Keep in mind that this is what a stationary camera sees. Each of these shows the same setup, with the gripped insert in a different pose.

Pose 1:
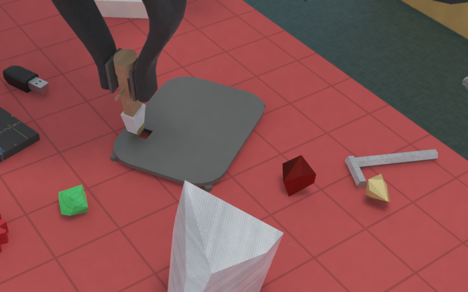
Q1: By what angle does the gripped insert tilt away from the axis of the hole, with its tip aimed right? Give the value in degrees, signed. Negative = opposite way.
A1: 3
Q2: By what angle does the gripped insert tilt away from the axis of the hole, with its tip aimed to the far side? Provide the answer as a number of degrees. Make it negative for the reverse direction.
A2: 8
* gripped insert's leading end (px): [136, 133]
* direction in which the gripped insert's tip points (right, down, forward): [0.00, 0.65, 0.76]

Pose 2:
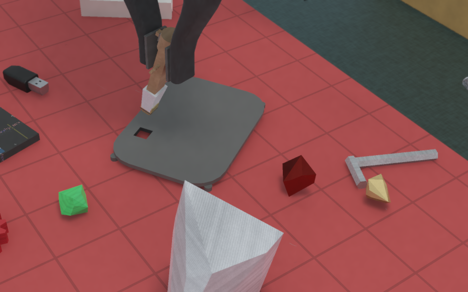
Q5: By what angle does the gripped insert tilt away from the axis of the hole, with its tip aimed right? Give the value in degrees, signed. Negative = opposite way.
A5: -15
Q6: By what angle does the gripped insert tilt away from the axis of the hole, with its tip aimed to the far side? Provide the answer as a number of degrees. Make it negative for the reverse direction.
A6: 9
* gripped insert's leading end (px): [147, 112]
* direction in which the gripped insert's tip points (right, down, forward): [-0.31, 0.64, 0.71]

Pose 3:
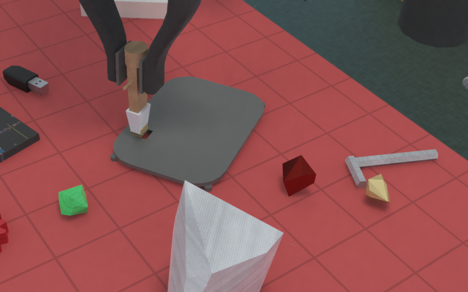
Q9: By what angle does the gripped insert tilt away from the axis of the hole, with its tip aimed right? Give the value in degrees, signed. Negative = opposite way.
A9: -1
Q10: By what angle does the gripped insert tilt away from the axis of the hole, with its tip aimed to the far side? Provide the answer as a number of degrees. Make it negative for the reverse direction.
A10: -1
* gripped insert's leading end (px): [139, 135]
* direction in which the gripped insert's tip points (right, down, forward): [-0.06, 0.78, 0.63]

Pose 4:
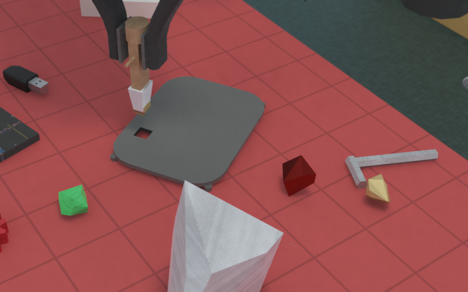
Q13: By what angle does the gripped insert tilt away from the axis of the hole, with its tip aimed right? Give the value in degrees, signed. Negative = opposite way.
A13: 0
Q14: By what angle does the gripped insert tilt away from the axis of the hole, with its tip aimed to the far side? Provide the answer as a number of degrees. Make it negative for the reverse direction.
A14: 0
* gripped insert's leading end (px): [142, 113]
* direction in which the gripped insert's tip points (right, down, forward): [-0.04, 0.76, 0.65]

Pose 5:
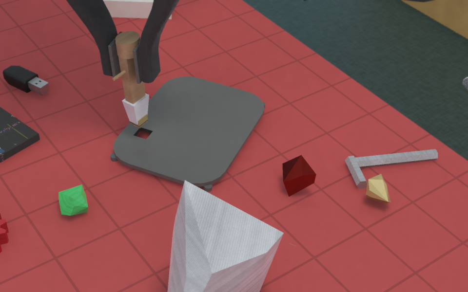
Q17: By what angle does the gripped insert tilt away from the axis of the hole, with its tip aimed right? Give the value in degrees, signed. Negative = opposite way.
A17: 3
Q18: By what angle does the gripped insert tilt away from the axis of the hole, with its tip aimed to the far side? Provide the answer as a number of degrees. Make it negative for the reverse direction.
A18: 1
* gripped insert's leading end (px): [139, 125]
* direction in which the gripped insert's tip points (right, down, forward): [0.02, 0.75, 0.66]

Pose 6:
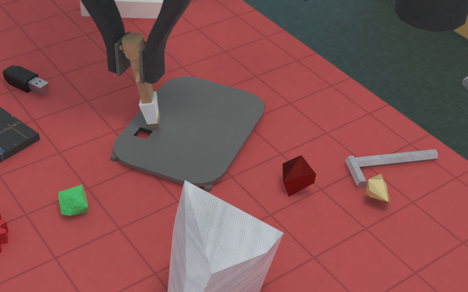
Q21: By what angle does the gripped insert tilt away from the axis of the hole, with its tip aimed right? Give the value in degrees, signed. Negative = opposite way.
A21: 10
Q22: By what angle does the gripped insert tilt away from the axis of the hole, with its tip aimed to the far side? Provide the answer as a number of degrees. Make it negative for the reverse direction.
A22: -3
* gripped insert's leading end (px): [154, 126]
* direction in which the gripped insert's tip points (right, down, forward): [0.13, 0.77, 0.62]

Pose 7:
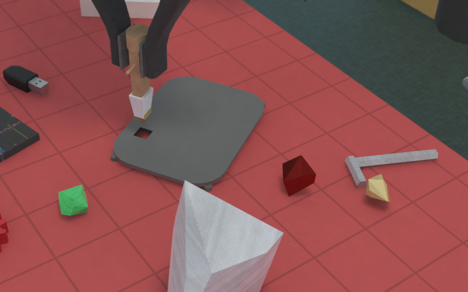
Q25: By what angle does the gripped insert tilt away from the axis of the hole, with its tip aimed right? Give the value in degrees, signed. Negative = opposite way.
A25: 0
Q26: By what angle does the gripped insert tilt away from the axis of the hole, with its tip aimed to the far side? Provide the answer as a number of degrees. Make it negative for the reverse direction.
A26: 0
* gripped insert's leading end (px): [142, 120]
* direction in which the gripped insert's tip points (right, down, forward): [-0.04, 0.76, 0.65]

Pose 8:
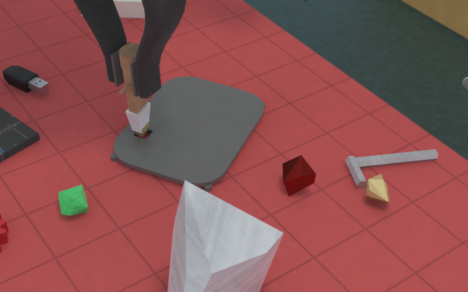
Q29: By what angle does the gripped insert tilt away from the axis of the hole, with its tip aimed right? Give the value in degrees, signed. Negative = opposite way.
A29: 3
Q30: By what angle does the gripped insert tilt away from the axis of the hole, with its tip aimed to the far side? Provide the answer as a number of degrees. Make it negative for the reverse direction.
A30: 3
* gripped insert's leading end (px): [141, 133]
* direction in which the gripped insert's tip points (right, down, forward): [0.00, 0.72, 0.70]
